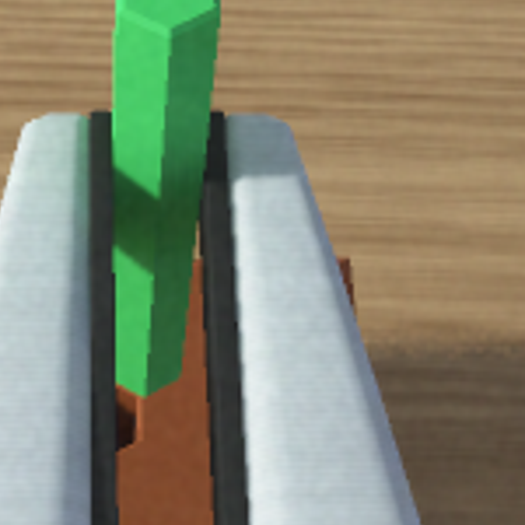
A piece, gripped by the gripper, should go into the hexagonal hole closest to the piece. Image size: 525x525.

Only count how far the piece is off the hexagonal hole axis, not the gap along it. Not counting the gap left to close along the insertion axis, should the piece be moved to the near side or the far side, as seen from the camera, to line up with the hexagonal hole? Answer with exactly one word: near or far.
near

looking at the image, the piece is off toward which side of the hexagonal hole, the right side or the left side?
the right side

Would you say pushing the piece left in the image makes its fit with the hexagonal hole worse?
No
